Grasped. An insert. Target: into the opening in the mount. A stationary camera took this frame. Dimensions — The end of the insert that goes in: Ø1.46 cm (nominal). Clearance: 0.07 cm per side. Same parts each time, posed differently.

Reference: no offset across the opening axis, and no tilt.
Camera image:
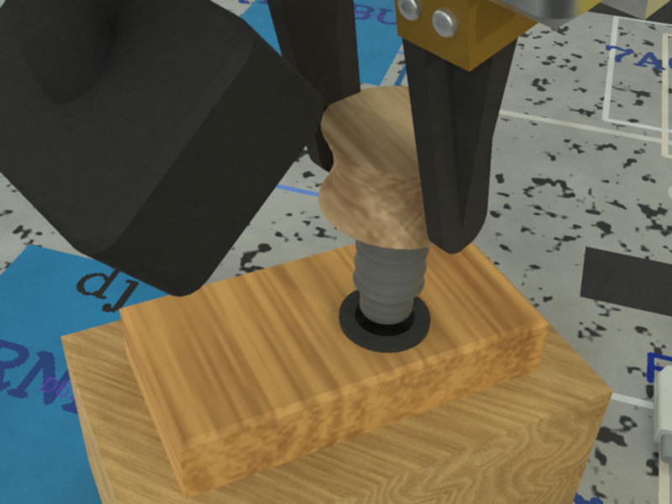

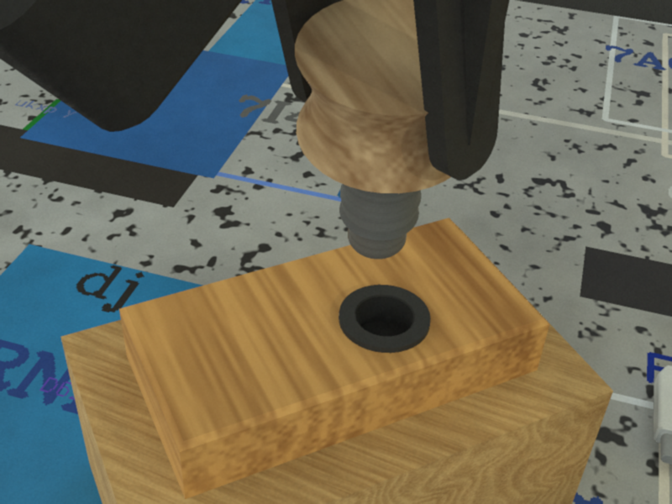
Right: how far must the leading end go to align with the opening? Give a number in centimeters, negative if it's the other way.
0.4
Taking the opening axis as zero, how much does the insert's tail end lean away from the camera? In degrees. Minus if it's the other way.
-10.7
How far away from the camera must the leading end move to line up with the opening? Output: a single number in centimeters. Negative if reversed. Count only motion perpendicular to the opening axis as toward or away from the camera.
0.5
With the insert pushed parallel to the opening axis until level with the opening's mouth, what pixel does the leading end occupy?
(368, 326)
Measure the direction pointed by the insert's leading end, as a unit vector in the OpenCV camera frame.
[-0.02, 0.64, 0.77]

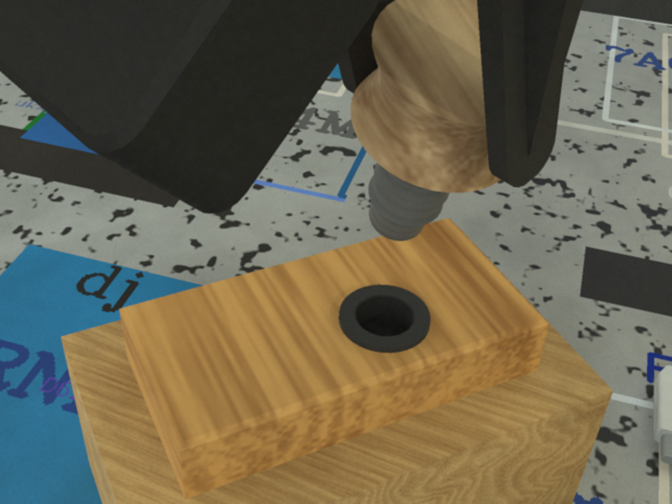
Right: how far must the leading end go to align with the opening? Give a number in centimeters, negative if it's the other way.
0.0
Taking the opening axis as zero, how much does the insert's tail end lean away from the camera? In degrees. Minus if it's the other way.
-14.8
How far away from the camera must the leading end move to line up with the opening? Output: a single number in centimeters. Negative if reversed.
-0.4
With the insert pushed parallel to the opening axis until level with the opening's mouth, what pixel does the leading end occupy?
(386, 306)
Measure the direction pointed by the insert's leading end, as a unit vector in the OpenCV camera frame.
[-0.19, 0.56, 0.81]
